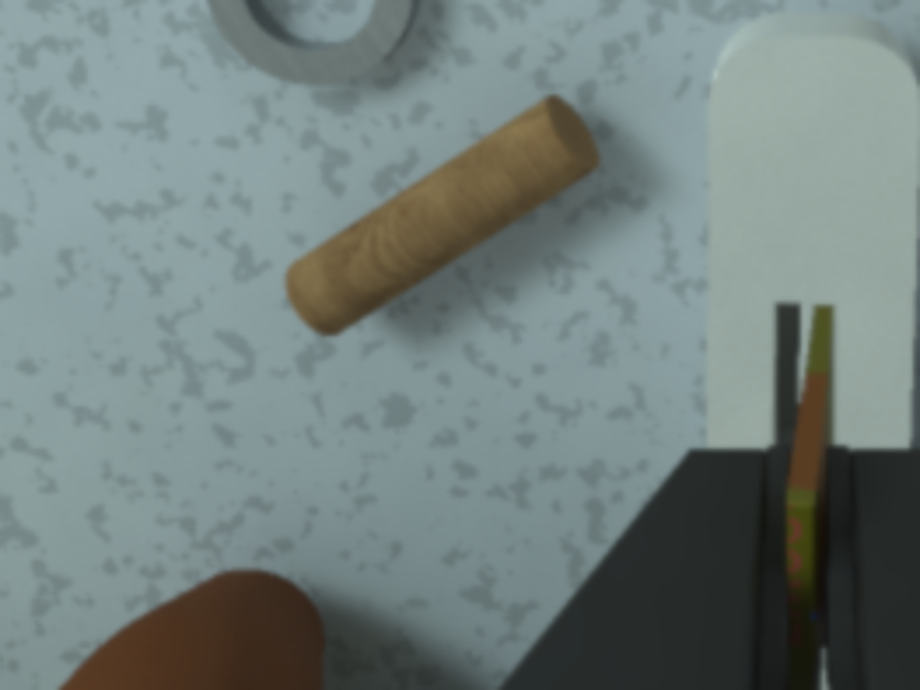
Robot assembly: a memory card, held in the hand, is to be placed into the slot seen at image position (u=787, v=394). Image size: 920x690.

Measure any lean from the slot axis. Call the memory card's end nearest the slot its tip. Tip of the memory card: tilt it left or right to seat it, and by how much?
Left by 4°
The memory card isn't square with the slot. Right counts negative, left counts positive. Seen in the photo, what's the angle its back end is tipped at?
4°
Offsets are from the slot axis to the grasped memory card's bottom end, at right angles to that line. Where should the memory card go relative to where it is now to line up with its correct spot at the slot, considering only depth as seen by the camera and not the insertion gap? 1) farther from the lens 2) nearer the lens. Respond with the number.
1
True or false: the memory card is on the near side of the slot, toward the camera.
True
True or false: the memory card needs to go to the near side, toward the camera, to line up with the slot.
False
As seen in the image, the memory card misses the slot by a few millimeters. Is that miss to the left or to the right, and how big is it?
To the right, 4.3 mm
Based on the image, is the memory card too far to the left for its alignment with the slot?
No
